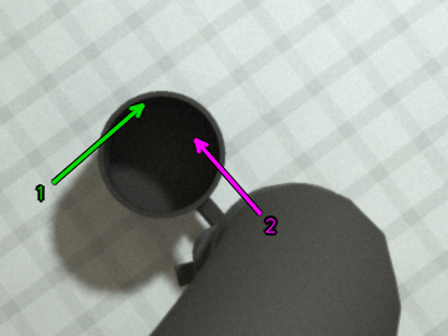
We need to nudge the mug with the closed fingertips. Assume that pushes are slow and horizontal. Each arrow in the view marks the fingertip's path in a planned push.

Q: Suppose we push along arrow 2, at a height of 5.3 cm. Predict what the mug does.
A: It slides, and turns counterclockwise by about 20° (seen from above).
